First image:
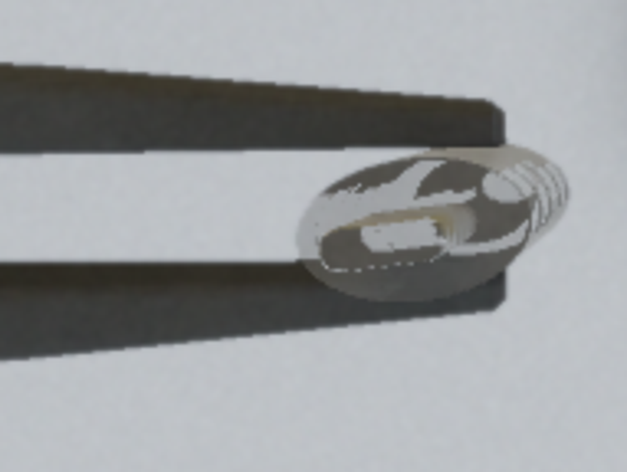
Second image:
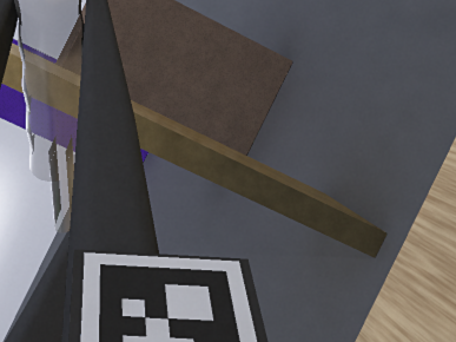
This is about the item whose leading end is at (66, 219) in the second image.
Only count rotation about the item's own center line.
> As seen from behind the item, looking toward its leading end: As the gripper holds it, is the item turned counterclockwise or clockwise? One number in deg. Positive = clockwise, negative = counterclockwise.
+8
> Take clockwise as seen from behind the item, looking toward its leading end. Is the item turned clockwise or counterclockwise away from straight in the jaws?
clockwise
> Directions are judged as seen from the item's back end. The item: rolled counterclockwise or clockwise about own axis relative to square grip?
clockwise
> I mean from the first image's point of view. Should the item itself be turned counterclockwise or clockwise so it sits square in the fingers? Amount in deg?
8 degrees clockwise
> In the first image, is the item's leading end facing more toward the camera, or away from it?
toward
